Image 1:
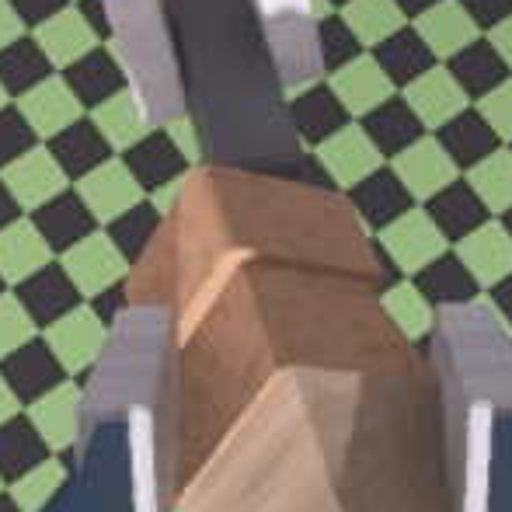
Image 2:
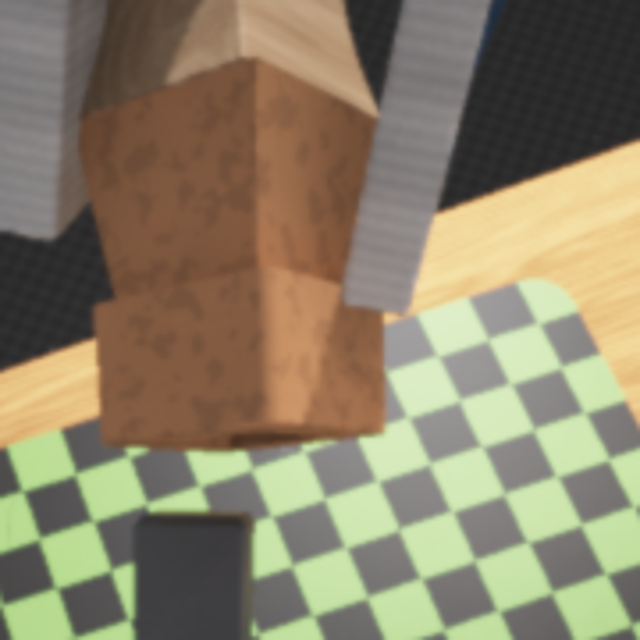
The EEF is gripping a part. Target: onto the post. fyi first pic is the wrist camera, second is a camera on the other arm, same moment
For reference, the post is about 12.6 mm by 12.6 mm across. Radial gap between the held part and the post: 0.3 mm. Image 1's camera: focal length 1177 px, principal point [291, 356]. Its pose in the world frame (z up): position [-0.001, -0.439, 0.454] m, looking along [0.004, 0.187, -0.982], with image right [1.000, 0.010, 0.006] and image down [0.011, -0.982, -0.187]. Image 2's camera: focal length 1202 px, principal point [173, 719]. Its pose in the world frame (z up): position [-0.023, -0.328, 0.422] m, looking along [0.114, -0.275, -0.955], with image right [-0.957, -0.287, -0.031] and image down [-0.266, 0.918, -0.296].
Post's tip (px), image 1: [263, 197]
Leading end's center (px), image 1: [236, 242]
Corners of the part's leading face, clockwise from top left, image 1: [197, 158], [353, 194], [268, 312], [119, 289]
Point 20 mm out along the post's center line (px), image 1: [294, 299]
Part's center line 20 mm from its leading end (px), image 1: [278, 357]
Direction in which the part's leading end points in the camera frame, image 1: [-0.29, -0.77, 0.57]
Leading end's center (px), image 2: [245, 440]
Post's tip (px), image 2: [196, 513]
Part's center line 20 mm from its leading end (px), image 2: [238, 253]
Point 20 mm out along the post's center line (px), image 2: [200, 328]
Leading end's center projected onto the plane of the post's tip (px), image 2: [243, 514]
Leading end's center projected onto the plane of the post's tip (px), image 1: [225, 202]
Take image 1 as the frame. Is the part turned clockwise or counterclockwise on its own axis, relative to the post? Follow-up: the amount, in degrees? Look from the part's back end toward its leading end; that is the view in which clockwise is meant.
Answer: Clockwise, 31°
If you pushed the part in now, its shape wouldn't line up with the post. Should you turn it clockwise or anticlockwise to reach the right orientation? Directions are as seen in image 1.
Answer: Turn it anticlockwise.
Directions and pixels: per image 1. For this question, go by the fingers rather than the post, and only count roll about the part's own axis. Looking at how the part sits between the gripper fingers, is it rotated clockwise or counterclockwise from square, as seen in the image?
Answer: Clockwise
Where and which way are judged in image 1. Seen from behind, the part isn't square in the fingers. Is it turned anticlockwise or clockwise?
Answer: clockwise
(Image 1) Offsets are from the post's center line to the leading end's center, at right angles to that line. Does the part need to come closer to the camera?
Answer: No.
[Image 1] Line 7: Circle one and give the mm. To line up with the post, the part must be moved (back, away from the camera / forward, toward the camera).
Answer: Back, away from the camera, 1 mm
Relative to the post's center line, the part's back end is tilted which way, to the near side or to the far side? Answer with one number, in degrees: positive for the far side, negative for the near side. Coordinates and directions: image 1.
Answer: 5
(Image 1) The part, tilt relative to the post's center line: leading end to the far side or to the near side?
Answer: Near side
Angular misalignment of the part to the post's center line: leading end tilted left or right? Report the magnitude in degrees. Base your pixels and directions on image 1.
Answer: Left, 3°
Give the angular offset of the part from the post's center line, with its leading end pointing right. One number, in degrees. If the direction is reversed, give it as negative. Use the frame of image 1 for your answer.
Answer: -3
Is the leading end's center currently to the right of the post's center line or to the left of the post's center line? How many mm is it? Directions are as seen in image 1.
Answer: Left, 5 mm
